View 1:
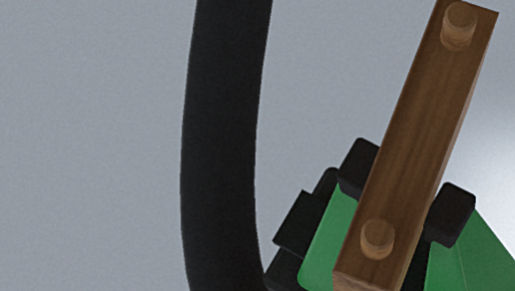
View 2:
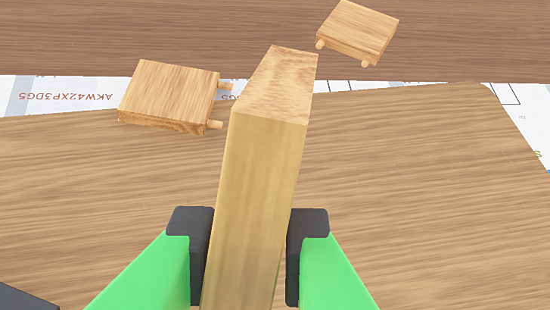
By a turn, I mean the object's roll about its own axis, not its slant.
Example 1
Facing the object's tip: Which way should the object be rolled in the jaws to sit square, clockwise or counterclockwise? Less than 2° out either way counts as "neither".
Clockwise
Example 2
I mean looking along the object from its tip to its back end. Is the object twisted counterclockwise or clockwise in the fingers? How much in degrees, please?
Counterclockwise, 9.0°
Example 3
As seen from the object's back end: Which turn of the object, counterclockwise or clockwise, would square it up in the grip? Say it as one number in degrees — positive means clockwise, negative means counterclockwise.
-9.0
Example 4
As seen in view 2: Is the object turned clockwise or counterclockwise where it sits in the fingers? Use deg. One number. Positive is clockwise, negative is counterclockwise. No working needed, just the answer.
9.0
